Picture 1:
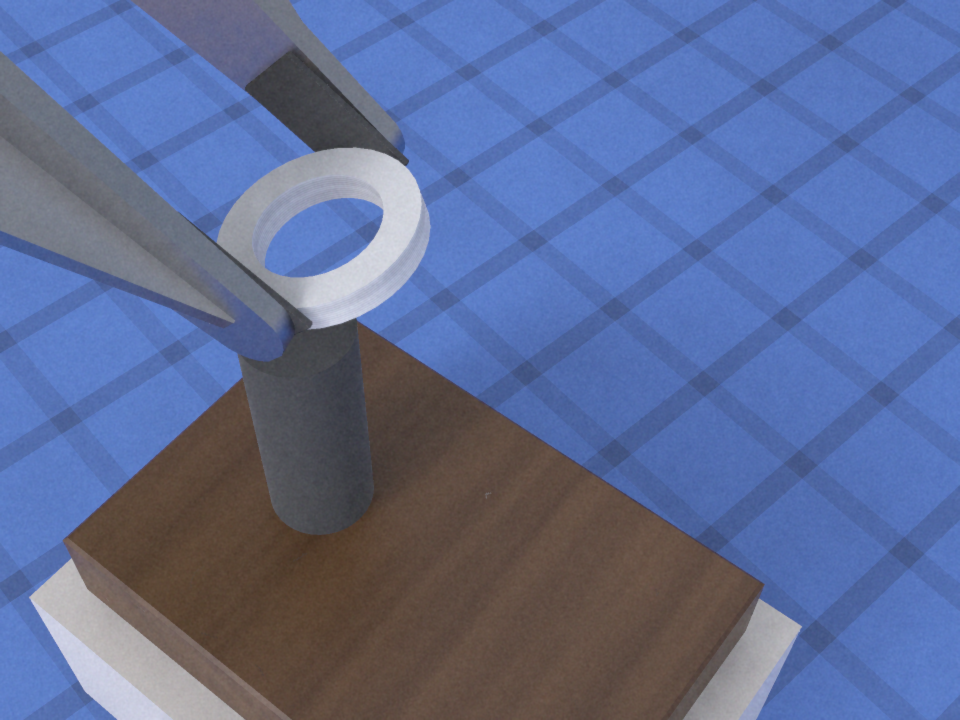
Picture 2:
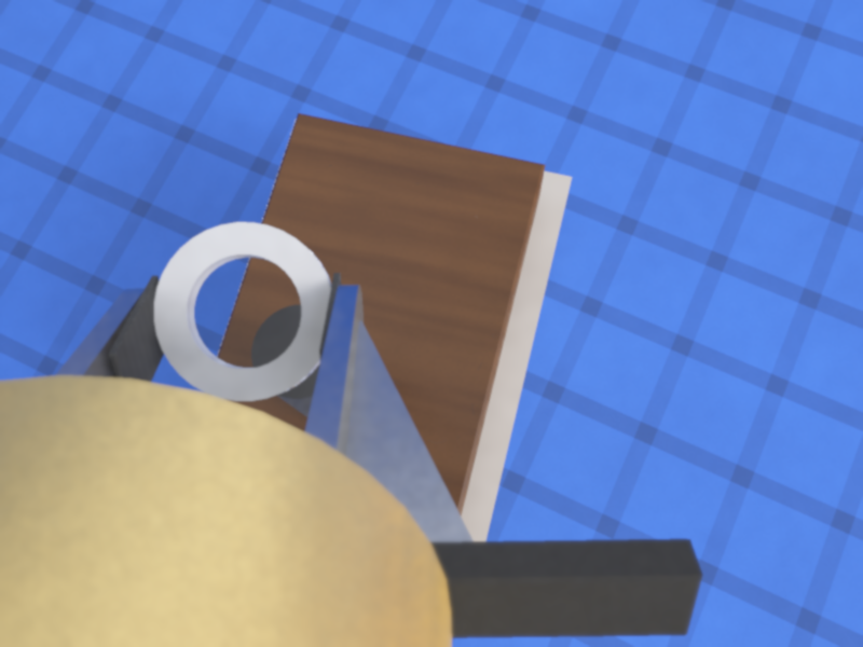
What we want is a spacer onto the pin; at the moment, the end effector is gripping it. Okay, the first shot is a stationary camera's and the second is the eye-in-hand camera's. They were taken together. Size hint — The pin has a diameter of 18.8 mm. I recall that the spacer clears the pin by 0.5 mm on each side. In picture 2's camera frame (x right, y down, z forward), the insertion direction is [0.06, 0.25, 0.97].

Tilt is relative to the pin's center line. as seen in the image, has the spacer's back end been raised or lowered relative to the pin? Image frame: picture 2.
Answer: it's been lowered.

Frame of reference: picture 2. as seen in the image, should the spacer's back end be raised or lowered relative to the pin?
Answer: it should be raised.

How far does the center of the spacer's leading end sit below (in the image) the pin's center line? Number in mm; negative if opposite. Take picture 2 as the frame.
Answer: -3.9

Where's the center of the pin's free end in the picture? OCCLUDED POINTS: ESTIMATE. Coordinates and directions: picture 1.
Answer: (295, 327)

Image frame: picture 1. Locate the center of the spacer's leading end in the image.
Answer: (328, 247)

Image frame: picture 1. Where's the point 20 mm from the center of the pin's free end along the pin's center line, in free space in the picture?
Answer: (280, 239)

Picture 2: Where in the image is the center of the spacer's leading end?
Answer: (249, 312)

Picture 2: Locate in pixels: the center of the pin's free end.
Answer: (299, 350)

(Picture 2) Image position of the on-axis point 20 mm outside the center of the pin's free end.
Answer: (273, 324)

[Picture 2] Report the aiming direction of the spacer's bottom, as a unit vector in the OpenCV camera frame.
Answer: [-0.02, 0.01, 1.00]

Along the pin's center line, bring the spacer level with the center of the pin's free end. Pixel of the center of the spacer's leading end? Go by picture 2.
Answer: (269, 331)

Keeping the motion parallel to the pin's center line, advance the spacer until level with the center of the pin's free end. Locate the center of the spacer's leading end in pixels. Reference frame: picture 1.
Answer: (336, 307)

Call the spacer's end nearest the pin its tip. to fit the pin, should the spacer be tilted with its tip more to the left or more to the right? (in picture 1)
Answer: left

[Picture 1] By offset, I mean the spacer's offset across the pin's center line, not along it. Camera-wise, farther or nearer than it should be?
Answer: Farther

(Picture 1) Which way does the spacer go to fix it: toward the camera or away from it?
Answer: Toward the camera, 2.8 mm.
